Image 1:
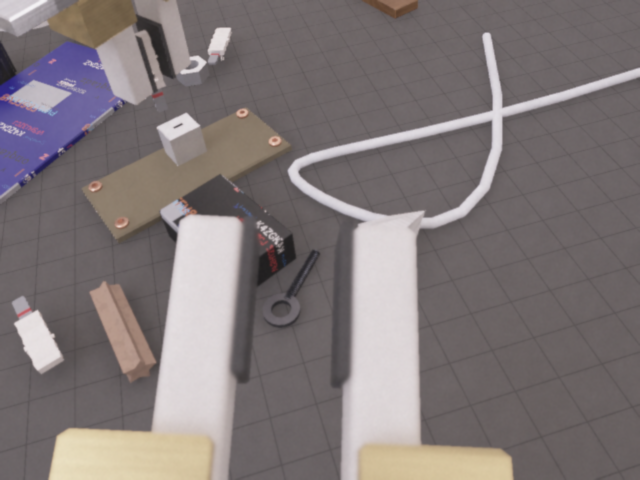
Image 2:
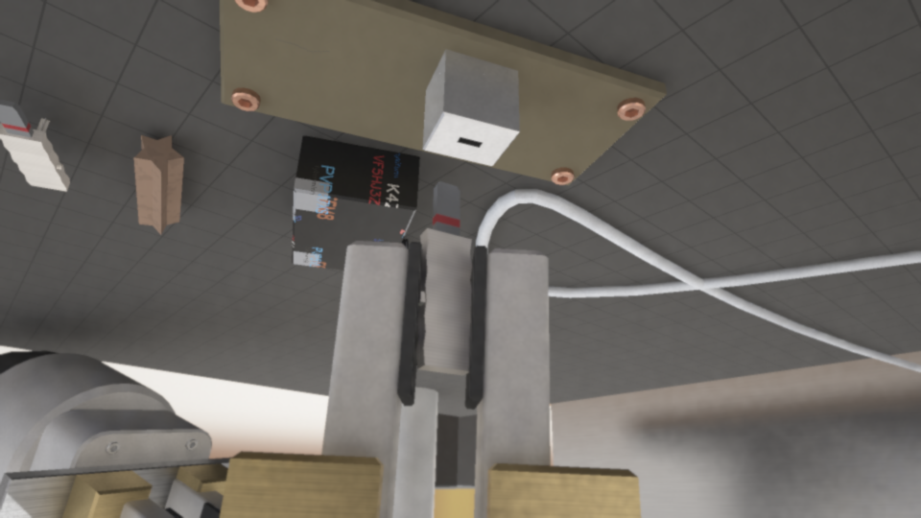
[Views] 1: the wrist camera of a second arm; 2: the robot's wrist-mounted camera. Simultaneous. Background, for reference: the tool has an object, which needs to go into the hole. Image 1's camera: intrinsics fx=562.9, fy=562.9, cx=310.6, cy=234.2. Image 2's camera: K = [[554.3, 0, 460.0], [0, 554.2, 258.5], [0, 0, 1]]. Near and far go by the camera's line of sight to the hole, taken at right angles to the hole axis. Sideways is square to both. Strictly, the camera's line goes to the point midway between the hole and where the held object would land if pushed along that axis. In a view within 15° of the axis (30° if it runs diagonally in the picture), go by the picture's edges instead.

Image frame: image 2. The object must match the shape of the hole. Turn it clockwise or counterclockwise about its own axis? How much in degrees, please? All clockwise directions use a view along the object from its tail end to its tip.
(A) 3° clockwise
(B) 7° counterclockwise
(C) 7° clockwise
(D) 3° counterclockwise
B
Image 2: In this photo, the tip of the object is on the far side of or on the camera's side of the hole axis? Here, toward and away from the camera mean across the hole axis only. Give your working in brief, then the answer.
Image 2: tip at [446, 185], hole at [469, 142]
Image 1: tip at [162, 110], hole at [178, 125]
Let g be the gap along the axis, d the offset away from image 2's camera, and s the offset to the right in image 2
s ≈ -4.3 mm
In image 2 it looks 8.1 mm out along the axis: 0.81 g + 0.59 d + 0.01 s = 8.1
In image 1 it looks 8.2 mm out along the axis: 0.82 g - 0.46 d + 0.35 s = 8.2
Solving: g = 11.1 mm, d = -1.4 mm
=> camera's side
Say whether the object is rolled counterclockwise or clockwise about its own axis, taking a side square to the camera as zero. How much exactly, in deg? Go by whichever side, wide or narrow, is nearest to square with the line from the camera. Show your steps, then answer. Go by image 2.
Across its tip, its midline runs from [438, 182] to [455, 188]
Square to the camera, that would run from [437, 185] to [456, 185]
So it's rolled about 26° clockwise
=> 26° clockwise
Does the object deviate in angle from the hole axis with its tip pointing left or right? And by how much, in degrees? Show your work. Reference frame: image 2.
Tip at [446, 185]
30 mm back along its center line: [444, 336]
If it were straight, that would be at [441, 338]
The difference has a component of 3.8 px right
At about 6.0 px/mm, that's 3.8 / 6.0 = 0.6 mm
Its tail end leans asin(0.6 / 30) = 1° that way, so its tip points left
=> 1° left
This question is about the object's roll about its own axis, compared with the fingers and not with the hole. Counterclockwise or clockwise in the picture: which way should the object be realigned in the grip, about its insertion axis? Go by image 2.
counterclockwise
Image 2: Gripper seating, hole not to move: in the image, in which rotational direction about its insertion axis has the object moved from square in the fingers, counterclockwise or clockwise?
Clockwise
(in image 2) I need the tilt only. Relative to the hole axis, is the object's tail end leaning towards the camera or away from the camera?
towards
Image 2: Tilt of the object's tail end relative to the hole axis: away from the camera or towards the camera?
towards
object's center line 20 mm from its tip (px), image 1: [148, 69]
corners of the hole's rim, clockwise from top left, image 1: [172, 127], [181, 122], [183, 124], [174, 129]
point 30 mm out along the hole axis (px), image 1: [159, 69]
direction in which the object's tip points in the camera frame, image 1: [0.11, 0.69, 0.72]
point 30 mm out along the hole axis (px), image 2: [467, 281]
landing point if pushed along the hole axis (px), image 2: [448, 137]
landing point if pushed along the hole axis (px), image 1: [169, 130]
